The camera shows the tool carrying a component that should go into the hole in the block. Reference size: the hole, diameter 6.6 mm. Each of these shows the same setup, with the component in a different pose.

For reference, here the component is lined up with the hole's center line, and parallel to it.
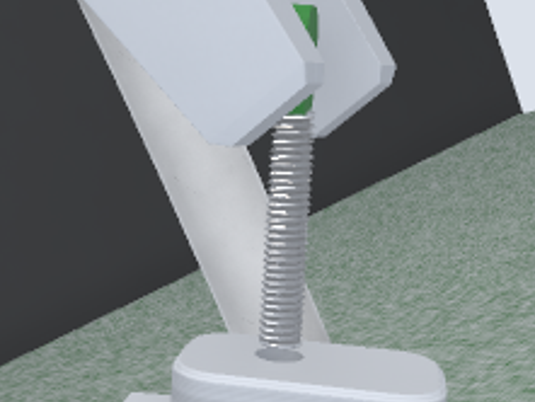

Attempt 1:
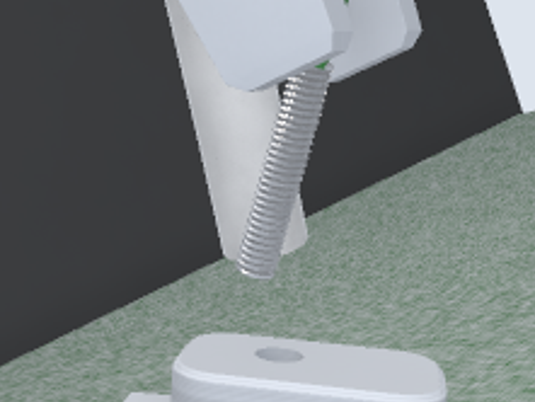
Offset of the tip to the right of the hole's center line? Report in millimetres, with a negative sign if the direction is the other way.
-4.1

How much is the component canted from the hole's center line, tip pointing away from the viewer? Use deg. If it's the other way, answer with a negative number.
+9

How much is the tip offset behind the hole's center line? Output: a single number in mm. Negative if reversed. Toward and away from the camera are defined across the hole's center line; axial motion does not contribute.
+8.5
